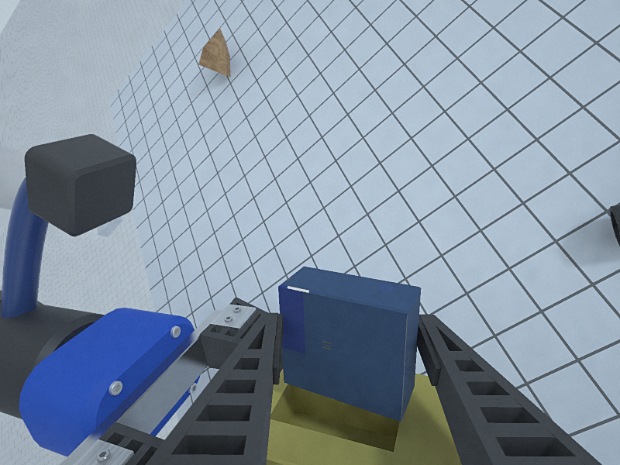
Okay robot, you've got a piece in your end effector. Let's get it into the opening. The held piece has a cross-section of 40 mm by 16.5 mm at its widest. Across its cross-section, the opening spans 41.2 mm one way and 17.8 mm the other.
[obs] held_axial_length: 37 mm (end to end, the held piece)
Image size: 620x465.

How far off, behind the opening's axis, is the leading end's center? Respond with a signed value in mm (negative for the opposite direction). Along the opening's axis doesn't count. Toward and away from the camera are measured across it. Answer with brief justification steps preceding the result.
Leading end at [348, 385], opening at [335, 411]
Gap along the axis ≈ 6.8 mm
Pushed straight in, it lands at [349, 401]
Its miss has a component of 9.8 px away from the viewer
Scale that way ≈ 2.41 px/mm
Offset = 9.8 / 2.41 = 4.1 mm
So: 4.1
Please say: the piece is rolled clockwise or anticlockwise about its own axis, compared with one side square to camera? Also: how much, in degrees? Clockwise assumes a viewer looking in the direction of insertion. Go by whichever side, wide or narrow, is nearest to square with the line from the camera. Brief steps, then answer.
Across its leading end, its midline runs from [297, 369] to [406, 404]
Square to the camera, that would run from [290, 383] to [407, 388]
So it's rolled about 22° clockwise
So: clockwise, 22 degrees
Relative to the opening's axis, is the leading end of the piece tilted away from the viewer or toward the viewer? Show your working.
Leading end at [348, 385]
30 mm back along its center line: [348, 306]
If it were straight, that would be at [342, 310]
The difference has a component of 4.7 px away from the viewer
At about 1.89 px/mm, that's 4.7 / 1.89 = 2.5 mm
Its rear end leans asin(2.5 / 30) = 5° that way, so its leading end points toward the viewer
So: toward
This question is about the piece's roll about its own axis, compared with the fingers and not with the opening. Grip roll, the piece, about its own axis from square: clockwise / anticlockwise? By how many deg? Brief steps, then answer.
Across its leading end, its midline runs from [297, 369] to [406, 404]
Square in the fingers, that would run from [290, 387] to [406, 384]
So it's rolled about 28° clockwise
So: clockwise, 28 degrees
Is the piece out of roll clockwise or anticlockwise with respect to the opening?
clockwise
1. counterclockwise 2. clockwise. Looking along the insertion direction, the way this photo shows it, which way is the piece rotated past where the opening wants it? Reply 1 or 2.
2
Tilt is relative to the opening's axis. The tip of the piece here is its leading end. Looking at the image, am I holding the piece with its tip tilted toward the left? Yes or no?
Yes
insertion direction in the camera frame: [0.09, 0.92, 0.39]
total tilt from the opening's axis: 6 degrees
